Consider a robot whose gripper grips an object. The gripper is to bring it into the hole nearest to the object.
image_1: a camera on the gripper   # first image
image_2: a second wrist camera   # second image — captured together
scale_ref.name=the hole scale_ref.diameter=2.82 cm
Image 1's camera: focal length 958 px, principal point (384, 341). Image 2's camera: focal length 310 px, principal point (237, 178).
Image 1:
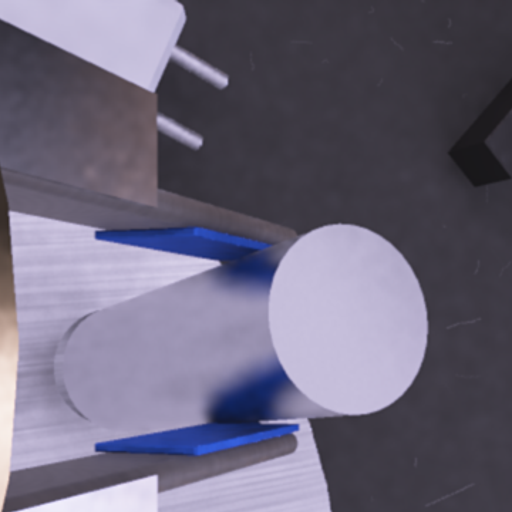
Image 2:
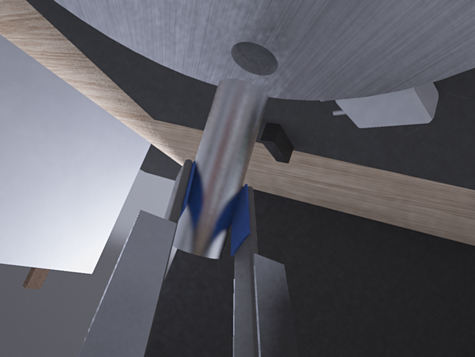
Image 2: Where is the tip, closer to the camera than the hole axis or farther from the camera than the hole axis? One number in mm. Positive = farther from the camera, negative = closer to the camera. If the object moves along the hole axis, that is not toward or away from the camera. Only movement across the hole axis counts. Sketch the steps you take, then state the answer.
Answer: Image 2: tip at (243, 91), hole at (254, 59)
Image 1: tip at (126, 368), hole at (114, 366)
Let g be the gap along the axis, d the offset away from image 2's camera, and s the offset to the right in image 2
s ≈ 0.8 mm
In image 2 it looks 16.9 mm out along the axis: 0.84 g + 0.55 d = 16.9
In image 1 it looks 2.6 mm out along the axis: 0.26 g + 0.93 d - 0.26 s = 2.6
Solving: g = 22.2 mm, d = -3.2 mm
Answer: -3.2
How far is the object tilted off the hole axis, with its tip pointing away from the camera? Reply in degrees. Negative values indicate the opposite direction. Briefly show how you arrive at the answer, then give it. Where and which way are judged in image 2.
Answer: If it were straight, the object would be seen about 62° from end-on
It's seen about 69° from end-on
Its tail end leans 69 - 62 = 7° farther from the camera, so its tip points closer to the camera
Answer: -7
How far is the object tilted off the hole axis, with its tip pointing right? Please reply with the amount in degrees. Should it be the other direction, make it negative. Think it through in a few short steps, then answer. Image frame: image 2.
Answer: Tip at (243, 91)
50 mm back along its center line: (216, 179)
If it were straight, that would be at (209, 175)
The difference has a component of 8.4 px right
At about 1.94 px/mm, that's 8.4 / 1.94 = 4.3 mm
Its tail end leans asin(4.3 / 50) = 5° that way, so its tip points left
Answer: -5
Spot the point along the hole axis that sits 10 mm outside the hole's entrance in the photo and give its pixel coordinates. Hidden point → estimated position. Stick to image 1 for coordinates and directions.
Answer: (126, 367)
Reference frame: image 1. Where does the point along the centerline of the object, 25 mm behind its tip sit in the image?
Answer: (173, 358)
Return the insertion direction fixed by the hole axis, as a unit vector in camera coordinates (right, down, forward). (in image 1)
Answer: [-0.51, 0.00, 0.86]
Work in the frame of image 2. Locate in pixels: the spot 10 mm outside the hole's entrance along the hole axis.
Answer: (248, 74)
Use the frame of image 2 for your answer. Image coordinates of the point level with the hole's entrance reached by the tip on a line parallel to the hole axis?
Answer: (256, 57)
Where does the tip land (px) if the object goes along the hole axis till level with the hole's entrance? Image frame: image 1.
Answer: (100, 366)
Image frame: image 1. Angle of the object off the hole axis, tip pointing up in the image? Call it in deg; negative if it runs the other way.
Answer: -6
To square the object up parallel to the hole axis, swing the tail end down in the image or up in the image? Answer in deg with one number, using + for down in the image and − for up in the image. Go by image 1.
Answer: 6
